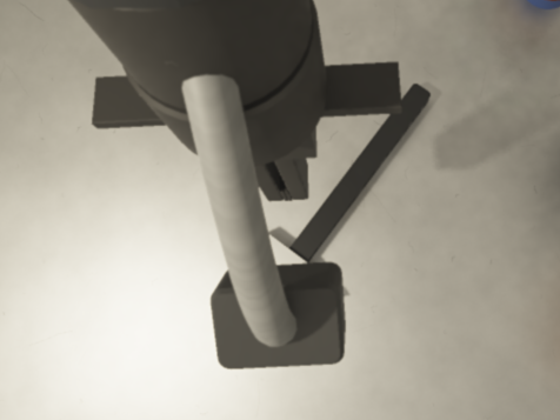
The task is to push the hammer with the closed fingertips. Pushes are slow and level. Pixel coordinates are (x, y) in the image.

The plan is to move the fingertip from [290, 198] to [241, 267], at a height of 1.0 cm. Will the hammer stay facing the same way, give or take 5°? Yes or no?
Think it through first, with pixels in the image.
In the image, it goes mostly down.
The center of mass is at [297, 251].
The push's line passes left of the center of mass.
Pushing down, left of the center of mass, turns it counterclockwise.
Answer: No
